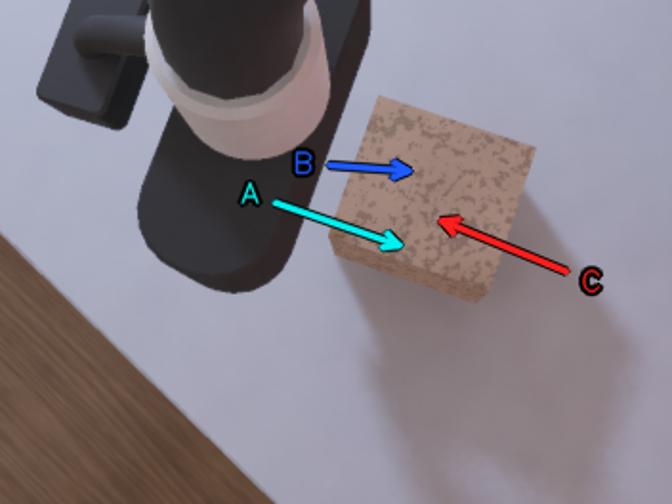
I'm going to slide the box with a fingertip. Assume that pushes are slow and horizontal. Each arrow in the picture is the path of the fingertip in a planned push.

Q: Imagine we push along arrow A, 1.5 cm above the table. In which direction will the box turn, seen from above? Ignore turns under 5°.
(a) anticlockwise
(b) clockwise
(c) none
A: a
